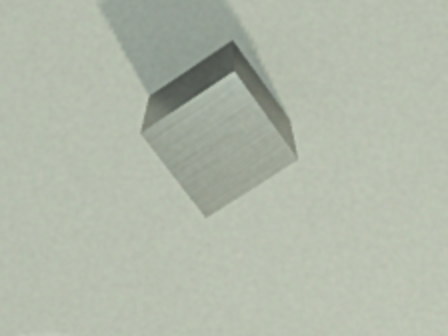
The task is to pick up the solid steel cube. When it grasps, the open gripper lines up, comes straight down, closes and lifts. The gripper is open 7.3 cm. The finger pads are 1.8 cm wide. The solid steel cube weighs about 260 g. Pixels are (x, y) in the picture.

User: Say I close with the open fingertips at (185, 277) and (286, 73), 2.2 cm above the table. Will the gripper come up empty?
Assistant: No.
